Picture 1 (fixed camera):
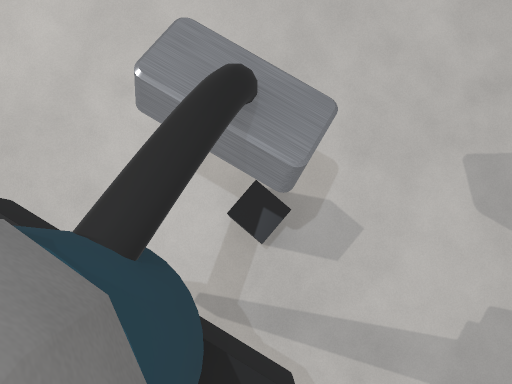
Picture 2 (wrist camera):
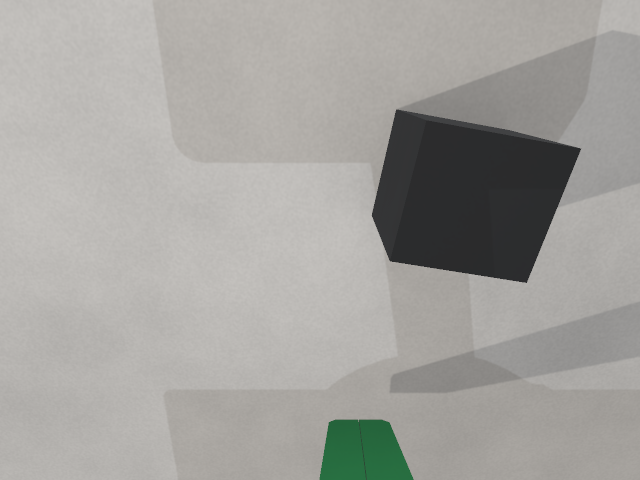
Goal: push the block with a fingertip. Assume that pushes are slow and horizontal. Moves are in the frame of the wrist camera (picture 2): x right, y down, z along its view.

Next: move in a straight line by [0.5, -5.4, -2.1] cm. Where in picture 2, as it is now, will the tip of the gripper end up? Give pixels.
[391, 200]

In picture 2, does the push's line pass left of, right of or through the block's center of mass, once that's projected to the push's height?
Left of it

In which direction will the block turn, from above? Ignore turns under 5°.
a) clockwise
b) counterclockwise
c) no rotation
a

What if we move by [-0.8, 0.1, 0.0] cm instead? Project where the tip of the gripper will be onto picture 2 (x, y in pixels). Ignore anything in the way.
[325, 429]
